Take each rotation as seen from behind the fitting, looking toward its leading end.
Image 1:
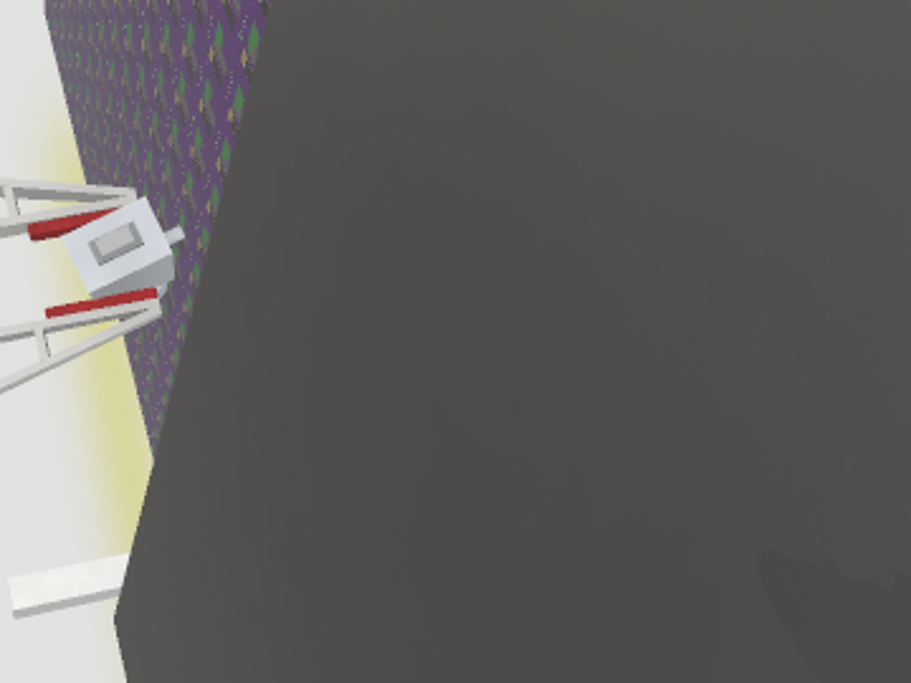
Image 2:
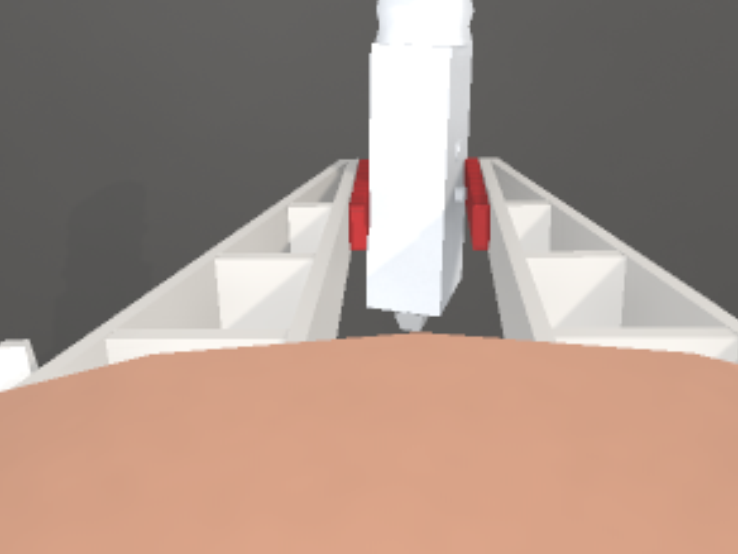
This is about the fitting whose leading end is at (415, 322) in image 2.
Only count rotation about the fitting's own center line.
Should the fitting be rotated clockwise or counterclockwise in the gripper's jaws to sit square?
Counterclockwise
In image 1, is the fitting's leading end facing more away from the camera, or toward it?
Toward
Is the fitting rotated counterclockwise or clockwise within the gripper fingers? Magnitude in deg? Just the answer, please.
14° clockwise
